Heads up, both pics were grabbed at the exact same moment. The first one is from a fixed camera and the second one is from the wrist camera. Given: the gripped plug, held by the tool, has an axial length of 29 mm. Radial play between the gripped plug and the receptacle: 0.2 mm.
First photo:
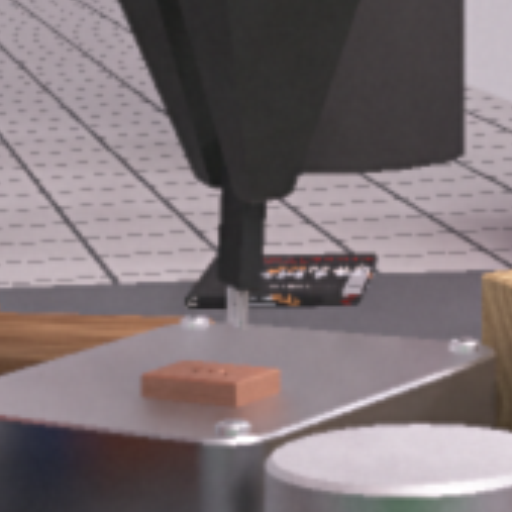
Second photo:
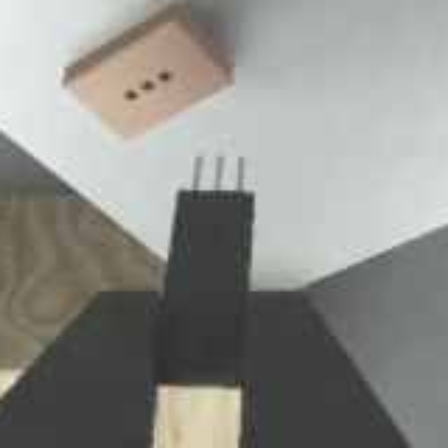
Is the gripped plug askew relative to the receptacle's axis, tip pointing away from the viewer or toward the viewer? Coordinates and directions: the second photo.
Toward
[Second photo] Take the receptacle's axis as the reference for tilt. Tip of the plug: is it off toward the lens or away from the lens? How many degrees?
Toward the lens, 3°
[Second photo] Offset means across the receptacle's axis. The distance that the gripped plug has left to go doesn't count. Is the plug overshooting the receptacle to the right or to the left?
right
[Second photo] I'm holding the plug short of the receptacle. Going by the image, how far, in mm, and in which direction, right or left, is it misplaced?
9.0 mm, right
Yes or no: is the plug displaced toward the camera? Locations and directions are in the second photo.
No
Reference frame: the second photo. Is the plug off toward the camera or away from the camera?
away from the camera
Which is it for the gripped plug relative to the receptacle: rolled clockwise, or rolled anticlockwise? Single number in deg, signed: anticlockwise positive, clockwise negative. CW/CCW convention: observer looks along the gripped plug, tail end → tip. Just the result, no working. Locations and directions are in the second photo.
-33
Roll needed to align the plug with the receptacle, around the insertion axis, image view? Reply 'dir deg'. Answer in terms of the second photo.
ccw 33
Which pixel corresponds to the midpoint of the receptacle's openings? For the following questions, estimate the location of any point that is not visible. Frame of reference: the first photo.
x=210, y=370
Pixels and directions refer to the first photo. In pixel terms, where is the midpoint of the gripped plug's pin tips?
x=236, y=326
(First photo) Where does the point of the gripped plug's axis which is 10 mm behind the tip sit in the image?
x=240, y=260
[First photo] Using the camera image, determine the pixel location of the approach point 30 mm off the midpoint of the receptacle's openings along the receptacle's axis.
x=206, y=166
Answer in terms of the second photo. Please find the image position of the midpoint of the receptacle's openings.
x=148, y=86
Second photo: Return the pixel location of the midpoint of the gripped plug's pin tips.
x=221, y=158
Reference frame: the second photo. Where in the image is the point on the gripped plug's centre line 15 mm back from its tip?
x=210, y=262
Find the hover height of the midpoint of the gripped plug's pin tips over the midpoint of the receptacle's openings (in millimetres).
4.5 mm
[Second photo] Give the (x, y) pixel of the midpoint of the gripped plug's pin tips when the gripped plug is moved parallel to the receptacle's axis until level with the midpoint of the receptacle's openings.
x=221, y=131
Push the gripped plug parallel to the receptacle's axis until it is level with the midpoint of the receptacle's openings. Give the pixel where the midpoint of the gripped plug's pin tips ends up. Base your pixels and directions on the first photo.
x=236, y=355
